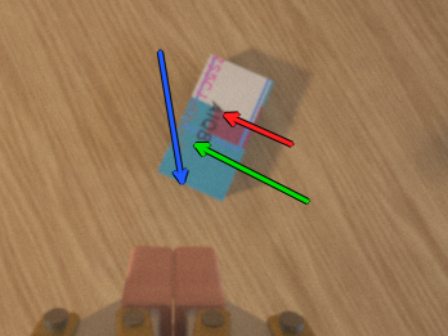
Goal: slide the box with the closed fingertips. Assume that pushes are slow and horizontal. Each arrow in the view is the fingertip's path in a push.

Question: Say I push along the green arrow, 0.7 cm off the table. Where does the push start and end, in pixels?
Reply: From [307, 201] to [196, 145]

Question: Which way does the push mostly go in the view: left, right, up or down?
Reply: left

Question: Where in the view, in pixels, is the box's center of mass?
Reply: [214, 128]

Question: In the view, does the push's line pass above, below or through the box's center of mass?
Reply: Below it

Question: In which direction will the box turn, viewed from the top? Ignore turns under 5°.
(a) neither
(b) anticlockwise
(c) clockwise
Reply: c
